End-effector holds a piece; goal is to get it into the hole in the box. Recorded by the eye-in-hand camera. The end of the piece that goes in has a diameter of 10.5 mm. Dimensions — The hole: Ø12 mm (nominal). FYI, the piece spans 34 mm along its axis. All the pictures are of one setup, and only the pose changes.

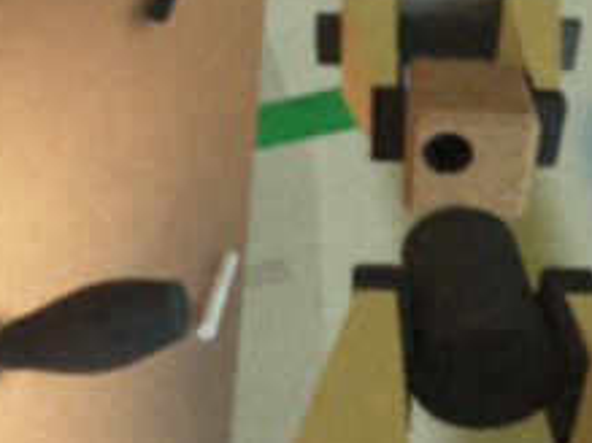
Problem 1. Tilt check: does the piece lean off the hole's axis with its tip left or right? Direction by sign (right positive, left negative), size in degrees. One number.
-5
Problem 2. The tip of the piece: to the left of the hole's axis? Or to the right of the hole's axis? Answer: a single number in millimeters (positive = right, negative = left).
0
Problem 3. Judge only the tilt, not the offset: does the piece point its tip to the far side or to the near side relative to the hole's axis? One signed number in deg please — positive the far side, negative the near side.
2
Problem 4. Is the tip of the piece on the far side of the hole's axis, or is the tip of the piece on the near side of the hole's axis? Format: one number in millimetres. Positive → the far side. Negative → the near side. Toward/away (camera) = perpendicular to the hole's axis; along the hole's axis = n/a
3

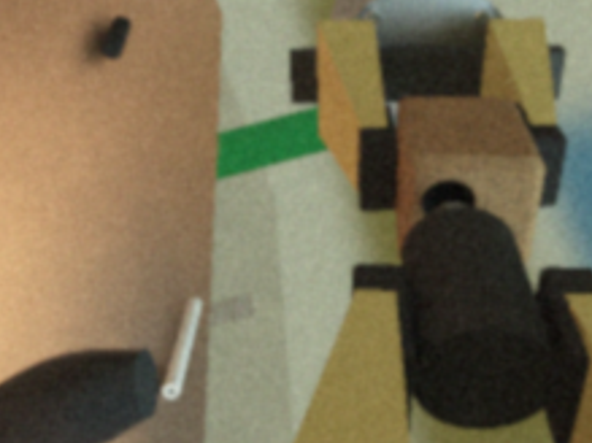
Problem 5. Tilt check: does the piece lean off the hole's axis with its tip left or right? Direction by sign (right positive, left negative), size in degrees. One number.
0
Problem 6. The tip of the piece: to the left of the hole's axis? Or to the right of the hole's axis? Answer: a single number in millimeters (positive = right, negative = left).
0
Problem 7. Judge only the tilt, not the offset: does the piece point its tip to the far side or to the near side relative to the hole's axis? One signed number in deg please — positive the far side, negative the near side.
0
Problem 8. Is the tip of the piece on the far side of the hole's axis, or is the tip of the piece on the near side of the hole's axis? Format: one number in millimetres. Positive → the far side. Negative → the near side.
0

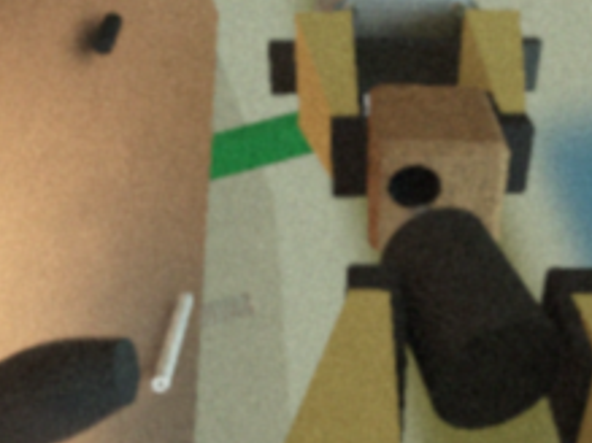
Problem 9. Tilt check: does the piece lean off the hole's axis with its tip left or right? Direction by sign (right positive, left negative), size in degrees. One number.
-15
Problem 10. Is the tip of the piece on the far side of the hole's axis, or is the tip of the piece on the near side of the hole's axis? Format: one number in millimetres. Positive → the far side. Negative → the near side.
2

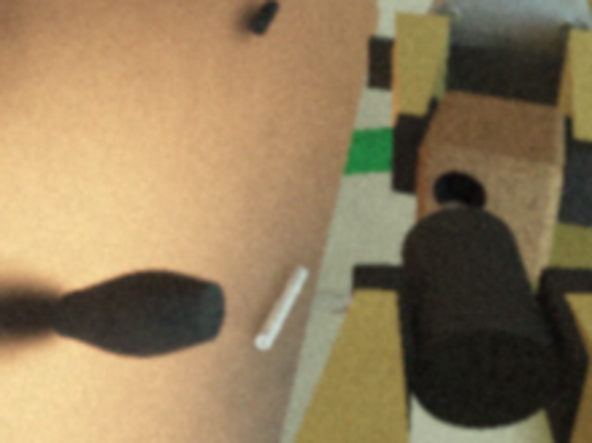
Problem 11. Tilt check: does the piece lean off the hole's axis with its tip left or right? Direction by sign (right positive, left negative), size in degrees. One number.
-18
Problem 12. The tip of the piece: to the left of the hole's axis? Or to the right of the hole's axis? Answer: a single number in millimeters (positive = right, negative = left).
0
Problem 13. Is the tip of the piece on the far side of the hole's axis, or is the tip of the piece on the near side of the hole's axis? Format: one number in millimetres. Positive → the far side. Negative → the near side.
0

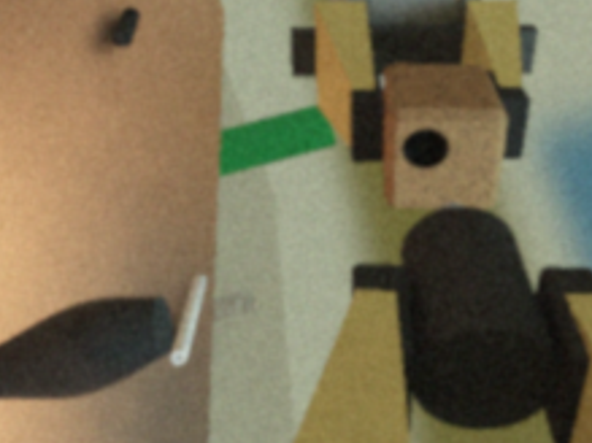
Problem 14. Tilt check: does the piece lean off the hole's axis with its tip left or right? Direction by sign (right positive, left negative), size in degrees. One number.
0
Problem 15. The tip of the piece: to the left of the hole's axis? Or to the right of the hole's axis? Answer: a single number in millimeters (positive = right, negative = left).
3
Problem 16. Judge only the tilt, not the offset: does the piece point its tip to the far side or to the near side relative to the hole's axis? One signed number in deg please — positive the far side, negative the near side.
0
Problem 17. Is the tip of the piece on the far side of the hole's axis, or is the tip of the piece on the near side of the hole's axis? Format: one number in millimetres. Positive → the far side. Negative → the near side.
-2

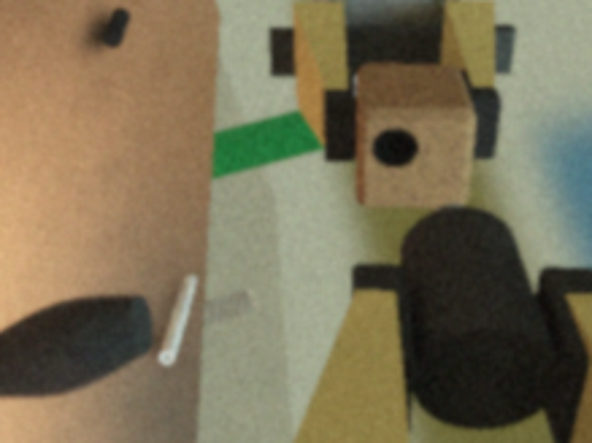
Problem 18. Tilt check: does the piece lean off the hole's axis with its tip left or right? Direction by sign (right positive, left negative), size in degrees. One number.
0
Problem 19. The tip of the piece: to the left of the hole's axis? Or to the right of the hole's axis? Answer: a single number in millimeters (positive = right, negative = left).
10
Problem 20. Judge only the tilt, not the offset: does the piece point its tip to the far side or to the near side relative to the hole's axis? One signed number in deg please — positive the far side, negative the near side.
0
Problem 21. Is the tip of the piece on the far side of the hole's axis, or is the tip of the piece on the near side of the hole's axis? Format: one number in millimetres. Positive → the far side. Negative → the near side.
-1

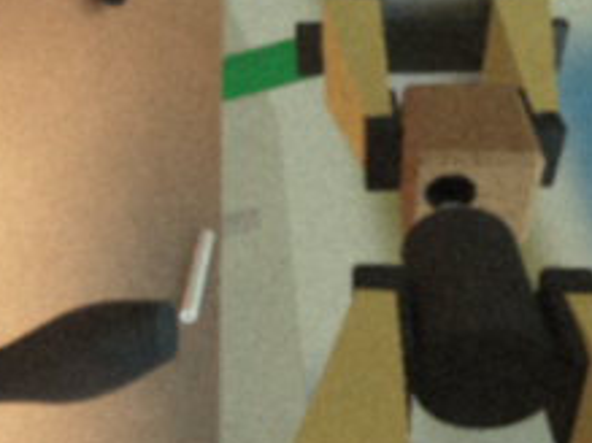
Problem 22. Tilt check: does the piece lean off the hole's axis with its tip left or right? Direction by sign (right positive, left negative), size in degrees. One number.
-2
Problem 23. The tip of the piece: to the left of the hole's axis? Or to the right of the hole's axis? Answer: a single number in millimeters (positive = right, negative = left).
-1
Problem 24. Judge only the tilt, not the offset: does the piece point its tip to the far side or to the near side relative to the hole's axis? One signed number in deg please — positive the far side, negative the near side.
8
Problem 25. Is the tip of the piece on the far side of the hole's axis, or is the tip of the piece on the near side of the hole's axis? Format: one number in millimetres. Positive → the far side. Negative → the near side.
-4

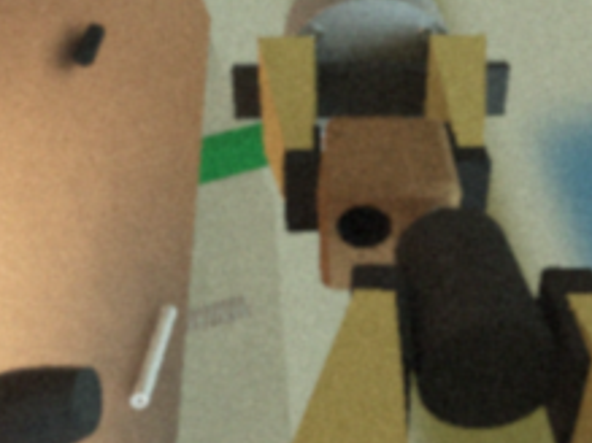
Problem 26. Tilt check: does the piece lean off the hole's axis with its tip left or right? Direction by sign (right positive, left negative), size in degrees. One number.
-5
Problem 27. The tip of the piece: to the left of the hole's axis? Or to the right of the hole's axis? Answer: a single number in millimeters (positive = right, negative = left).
16
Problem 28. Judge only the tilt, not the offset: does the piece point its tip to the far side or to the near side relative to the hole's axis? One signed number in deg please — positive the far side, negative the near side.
2
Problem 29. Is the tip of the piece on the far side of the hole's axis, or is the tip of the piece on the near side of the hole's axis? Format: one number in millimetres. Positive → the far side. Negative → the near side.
-2
